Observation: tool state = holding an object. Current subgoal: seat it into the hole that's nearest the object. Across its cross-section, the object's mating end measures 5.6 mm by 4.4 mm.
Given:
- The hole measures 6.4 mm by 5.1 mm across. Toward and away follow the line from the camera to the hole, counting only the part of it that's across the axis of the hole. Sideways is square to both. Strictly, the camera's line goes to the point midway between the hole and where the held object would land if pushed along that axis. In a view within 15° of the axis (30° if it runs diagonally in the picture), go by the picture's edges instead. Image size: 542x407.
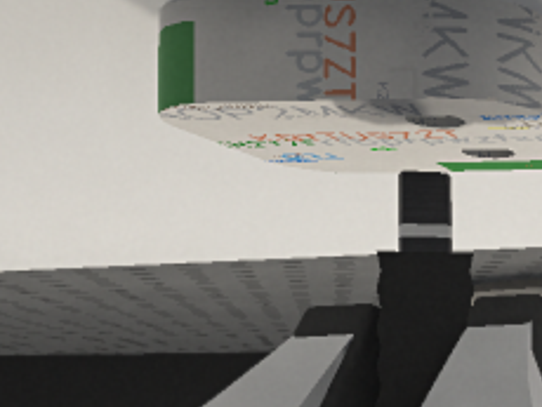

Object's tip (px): [425, 175]
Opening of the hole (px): [435, 120]
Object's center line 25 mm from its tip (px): [427, 387]
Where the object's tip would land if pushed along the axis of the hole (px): [424, 127]
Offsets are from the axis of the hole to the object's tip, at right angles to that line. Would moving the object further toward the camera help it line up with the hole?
Yes
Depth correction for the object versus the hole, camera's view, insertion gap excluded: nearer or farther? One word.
nearer
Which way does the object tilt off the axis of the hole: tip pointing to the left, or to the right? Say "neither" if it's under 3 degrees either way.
neither
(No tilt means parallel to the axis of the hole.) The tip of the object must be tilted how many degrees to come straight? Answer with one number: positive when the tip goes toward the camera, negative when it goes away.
+4.2°
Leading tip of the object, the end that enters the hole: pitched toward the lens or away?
Away
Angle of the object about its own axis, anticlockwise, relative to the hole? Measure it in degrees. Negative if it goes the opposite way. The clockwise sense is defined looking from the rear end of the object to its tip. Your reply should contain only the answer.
-23.3
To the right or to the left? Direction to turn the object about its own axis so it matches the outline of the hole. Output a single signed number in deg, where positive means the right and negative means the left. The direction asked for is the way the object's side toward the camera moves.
-23.3
